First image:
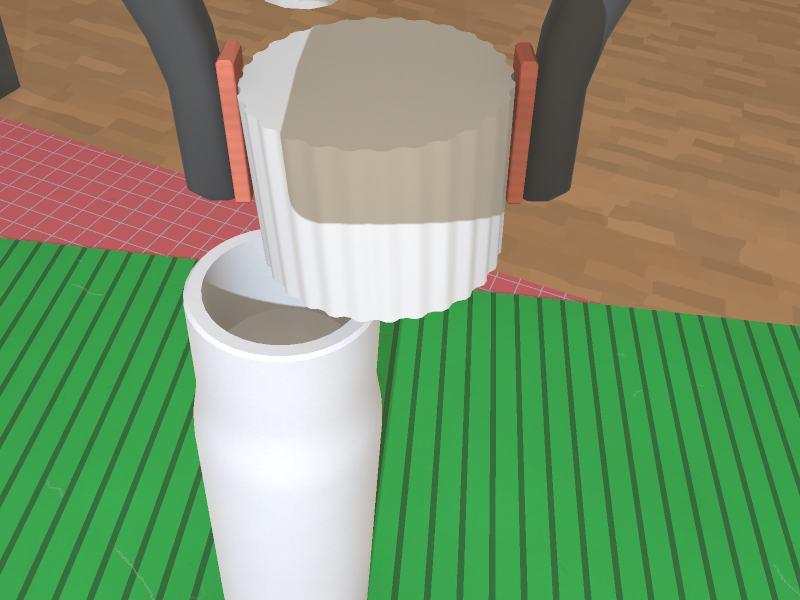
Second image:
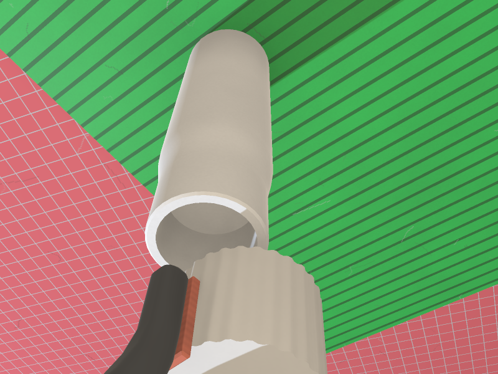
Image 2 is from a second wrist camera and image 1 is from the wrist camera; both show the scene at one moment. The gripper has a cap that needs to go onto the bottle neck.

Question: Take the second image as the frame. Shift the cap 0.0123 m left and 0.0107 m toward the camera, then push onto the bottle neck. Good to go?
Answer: No. Tilt the cap's back end 3° right and 4° away from the camera, pivoting on its leading end. Then make that move, and push it straight on.
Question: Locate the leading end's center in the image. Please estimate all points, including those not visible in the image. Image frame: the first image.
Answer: (383, 239)
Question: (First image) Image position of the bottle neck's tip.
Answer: (283, 286)
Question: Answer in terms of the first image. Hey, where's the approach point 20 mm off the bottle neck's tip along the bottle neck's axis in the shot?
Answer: (279, 189)
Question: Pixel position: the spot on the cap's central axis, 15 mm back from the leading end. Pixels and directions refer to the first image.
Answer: (379, 161)
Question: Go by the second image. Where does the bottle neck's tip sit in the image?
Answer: (206, 242)
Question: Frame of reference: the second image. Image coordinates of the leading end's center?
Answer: (248, 302)
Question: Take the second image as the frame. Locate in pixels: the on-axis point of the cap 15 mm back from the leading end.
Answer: (244, 348)
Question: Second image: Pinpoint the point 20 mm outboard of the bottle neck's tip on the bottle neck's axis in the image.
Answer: (199, 300)
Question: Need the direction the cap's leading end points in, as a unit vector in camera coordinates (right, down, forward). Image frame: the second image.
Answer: [0.06, -0.52, 0.85]
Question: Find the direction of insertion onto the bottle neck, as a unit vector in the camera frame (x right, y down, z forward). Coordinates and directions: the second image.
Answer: [0.01, -0.59, 0.81]
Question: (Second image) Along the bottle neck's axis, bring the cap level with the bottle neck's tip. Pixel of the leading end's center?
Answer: (249, 273)
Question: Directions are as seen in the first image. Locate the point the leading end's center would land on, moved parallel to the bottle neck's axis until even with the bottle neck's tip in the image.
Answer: (380, 286)
